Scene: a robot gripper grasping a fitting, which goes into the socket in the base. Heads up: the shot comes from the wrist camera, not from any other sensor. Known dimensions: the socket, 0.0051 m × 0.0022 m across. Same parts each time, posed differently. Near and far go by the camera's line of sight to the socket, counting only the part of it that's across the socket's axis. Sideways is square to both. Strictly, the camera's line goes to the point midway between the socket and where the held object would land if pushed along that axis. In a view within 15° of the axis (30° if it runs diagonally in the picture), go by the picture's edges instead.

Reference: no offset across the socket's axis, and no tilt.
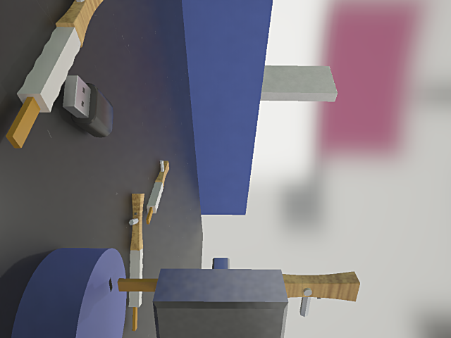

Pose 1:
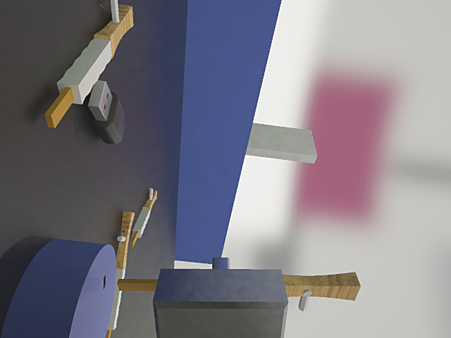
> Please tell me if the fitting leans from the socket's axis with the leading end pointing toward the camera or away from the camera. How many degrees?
away, 5°
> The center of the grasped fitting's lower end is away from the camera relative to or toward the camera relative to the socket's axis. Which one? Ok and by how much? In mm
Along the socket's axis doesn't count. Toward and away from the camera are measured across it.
toward, 0.9 mm

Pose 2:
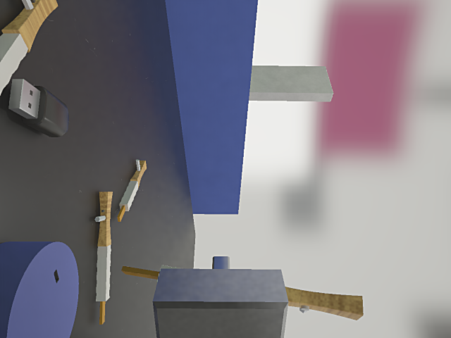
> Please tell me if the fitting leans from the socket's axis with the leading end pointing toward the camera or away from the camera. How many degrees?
away, 8°
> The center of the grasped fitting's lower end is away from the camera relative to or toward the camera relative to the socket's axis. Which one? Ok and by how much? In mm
toward, 1.7 mm

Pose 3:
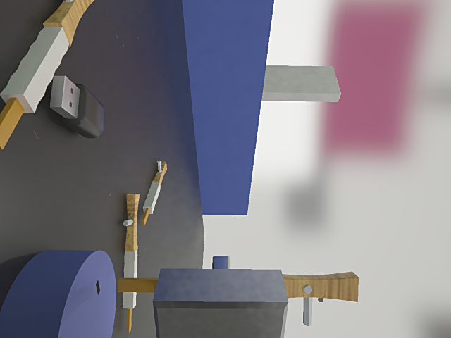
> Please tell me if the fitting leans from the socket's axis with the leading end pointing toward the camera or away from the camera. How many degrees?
0°
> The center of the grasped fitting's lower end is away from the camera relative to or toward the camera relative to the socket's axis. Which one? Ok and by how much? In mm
away, 1.0 mm

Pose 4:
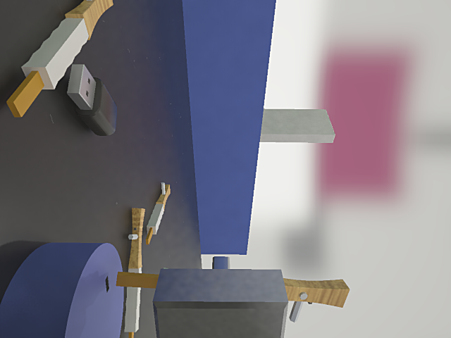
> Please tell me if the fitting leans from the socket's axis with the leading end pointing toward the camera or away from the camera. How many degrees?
toward, 13°
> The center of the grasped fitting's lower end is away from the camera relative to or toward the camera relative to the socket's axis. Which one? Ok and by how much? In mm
away, 2.6 mm

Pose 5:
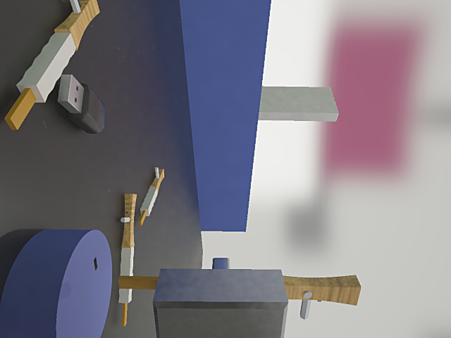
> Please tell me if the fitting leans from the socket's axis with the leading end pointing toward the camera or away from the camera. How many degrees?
away, 1°
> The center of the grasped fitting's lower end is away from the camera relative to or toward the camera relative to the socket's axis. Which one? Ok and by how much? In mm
toward, 8.0 mm

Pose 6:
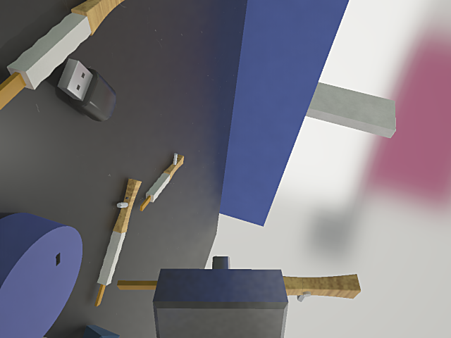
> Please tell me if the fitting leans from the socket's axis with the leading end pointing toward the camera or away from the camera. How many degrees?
0°
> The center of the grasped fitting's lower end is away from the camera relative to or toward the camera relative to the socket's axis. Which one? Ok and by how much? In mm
toward, 3.6 mm

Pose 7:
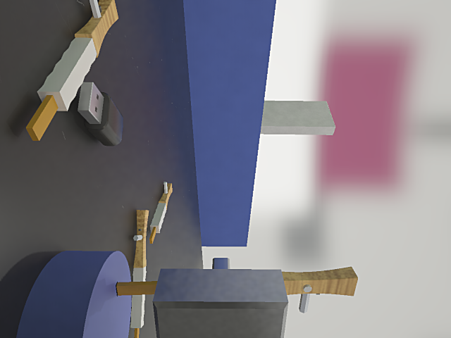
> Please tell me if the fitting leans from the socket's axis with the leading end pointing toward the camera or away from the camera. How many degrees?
toward, 3°
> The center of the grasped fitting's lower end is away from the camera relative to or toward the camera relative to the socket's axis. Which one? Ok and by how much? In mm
toward, 0.1 mm
